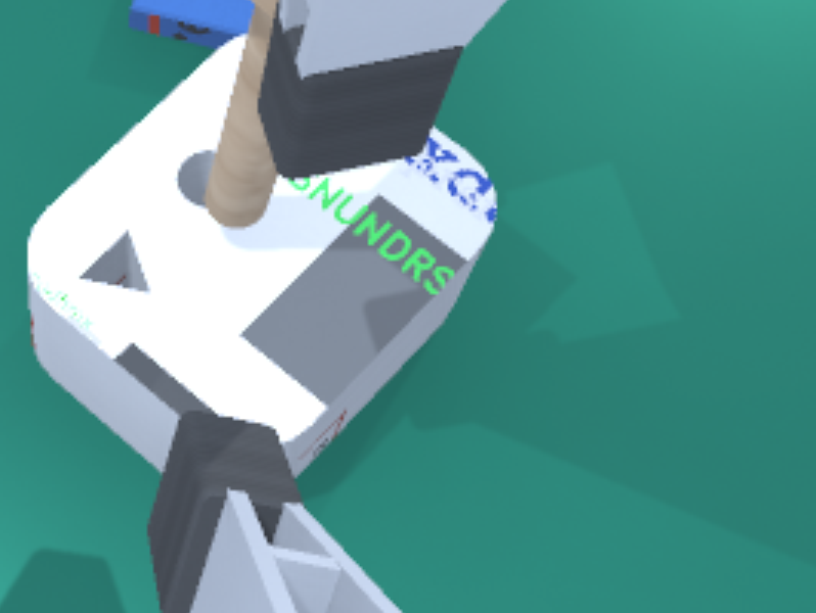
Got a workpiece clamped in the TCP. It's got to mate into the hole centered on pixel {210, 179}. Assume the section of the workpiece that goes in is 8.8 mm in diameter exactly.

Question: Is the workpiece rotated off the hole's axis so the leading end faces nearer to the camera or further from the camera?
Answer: further
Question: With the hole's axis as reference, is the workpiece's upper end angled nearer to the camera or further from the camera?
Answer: nearer
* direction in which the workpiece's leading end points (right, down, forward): [0.00, 0.29, 0.96]
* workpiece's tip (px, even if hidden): [234, 202]
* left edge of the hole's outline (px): [177, 174]
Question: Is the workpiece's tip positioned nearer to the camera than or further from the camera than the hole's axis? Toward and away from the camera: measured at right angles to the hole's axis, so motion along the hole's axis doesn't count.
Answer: nearer
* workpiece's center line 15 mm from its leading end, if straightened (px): [245, 146]
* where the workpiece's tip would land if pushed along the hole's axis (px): [229, 228]
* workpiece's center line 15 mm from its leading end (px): [249, 155]
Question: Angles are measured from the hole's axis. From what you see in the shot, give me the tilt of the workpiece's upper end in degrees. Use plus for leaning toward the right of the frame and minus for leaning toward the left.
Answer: 3°
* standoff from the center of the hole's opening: 8 mm
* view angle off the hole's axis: 31°
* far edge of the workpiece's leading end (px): [238, 181]
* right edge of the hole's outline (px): [243, 184]
